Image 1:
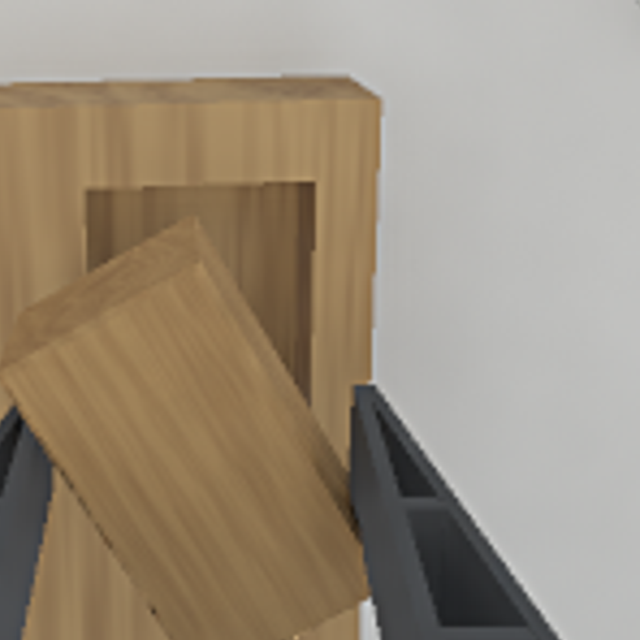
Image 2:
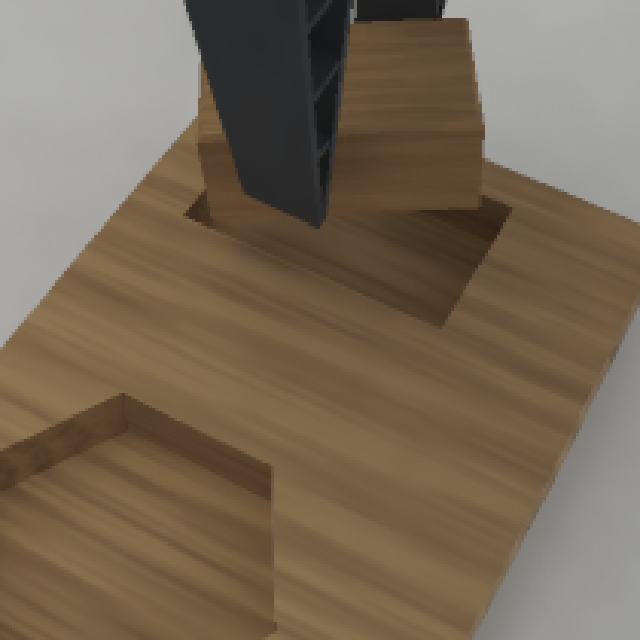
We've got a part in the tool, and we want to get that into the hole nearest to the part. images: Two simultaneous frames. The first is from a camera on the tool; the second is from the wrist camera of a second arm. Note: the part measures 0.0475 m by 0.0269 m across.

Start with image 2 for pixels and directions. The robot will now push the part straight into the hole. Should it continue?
No. Swing the part's rear end 5° right and 3° away from the camera, pivoting on its leading end. Twist it 29° clockwise, as seen from its rear end. Then push it straight in.
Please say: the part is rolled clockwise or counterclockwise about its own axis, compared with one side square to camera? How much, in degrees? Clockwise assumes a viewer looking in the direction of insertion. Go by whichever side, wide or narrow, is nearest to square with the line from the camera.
1° clockwise
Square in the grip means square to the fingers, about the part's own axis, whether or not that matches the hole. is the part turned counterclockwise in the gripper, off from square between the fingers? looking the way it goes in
yes
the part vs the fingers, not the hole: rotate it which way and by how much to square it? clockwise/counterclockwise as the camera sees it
clockwise, 30°
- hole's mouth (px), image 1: x=202, y=357
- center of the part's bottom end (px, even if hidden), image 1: x=195, y=403
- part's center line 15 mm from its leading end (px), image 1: x=198, y=455
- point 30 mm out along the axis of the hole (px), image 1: x=231, y=459
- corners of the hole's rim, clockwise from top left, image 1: x=84, y=189, x=316, y=180, x=308, y=507, x=94, y=523
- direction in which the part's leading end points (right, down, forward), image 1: [-0.03, -0.19, 0.98]
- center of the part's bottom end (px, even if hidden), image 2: x=342, y=160
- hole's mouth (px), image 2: x=350, y=211
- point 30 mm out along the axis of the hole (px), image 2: x=358, y=99
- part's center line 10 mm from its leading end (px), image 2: x=340, y=123
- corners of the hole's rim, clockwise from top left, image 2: x=270, y=109, x=513, y=208, x=440, y=329, x=182, y=216
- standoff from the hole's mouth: 17 mm
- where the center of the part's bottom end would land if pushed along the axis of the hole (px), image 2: x=338, y=219
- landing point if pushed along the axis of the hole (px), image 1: x=182, y=352
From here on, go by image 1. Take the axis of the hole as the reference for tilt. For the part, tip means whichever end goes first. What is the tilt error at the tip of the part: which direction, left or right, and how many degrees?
Right, 4°
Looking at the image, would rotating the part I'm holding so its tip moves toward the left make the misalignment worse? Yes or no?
No
